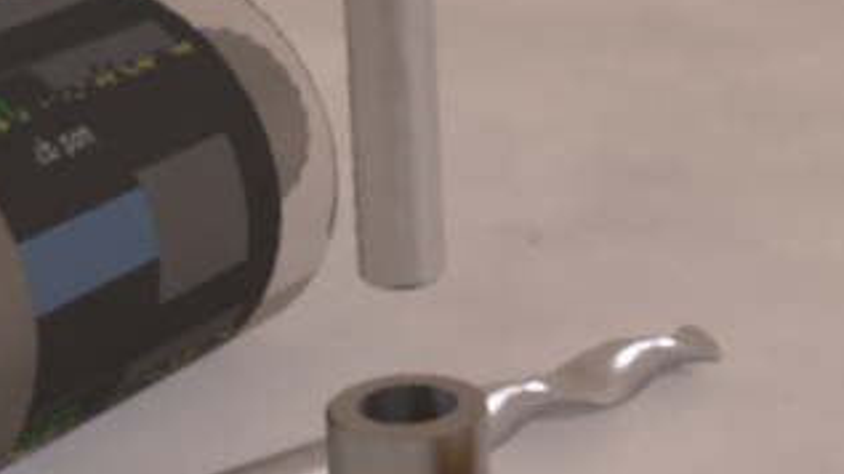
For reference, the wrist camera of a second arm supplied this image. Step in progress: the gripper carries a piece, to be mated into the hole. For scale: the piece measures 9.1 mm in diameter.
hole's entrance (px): (407, 404)
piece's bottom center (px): (402, 278)
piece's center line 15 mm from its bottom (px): (396, 144)
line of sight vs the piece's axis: 69.7°
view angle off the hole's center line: 66.2°
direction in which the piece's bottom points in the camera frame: [-0.02, 0.96, 0.28]
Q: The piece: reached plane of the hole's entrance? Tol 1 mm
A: no
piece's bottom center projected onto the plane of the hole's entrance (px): (406, 410)
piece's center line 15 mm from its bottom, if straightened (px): (399, 145)
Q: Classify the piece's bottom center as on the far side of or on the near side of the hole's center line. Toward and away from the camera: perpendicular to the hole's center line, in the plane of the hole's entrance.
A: near side
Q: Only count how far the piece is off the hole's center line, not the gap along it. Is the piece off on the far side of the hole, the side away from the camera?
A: No
